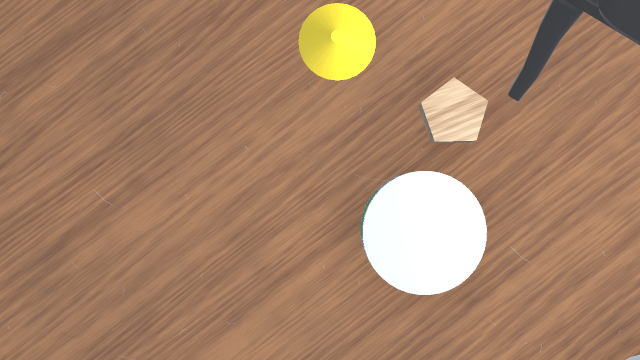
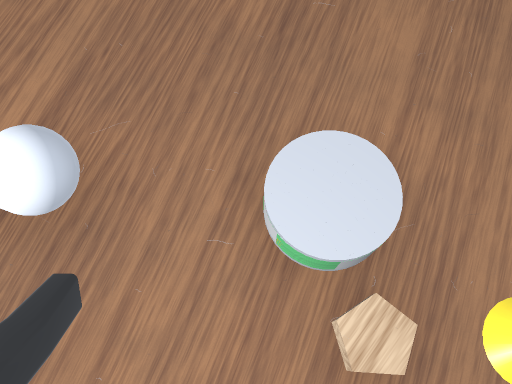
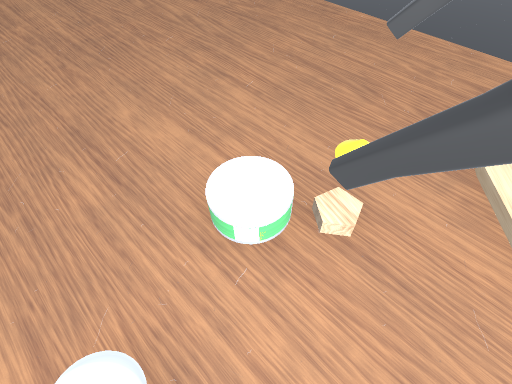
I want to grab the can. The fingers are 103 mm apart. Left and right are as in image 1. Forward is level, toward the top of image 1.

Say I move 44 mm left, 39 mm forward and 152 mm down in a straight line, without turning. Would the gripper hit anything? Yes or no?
No
